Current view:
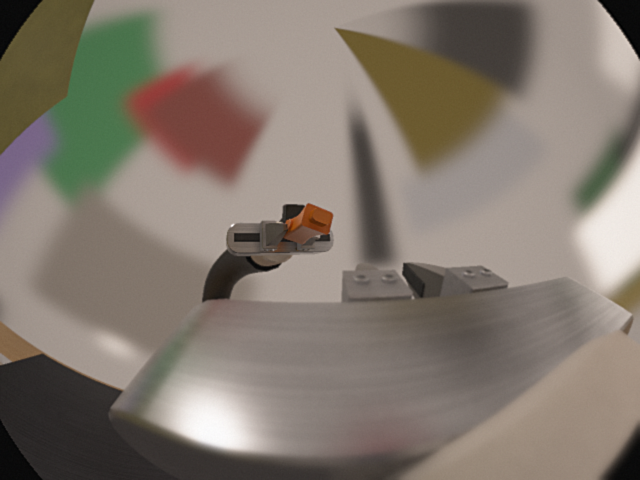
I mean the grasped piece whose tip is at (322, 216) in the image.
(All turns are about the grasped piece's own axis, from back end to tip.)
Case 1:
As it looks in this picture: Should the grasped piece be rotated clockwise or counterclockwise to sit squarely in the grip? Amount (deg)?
19 degrees counterclockwise
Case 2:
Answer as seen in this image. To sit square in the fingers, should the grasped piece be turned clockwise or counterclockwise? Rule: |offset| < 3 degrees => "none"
counterclockwise
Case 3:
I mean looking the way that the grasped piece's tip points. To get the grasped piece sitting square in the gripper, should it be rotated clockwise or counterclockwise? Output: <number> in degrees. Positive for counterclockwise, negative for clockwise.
-19
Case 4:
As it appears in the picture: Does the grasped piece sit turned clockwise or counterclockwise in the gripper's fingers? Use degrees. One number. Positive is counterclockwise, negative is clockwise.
-19
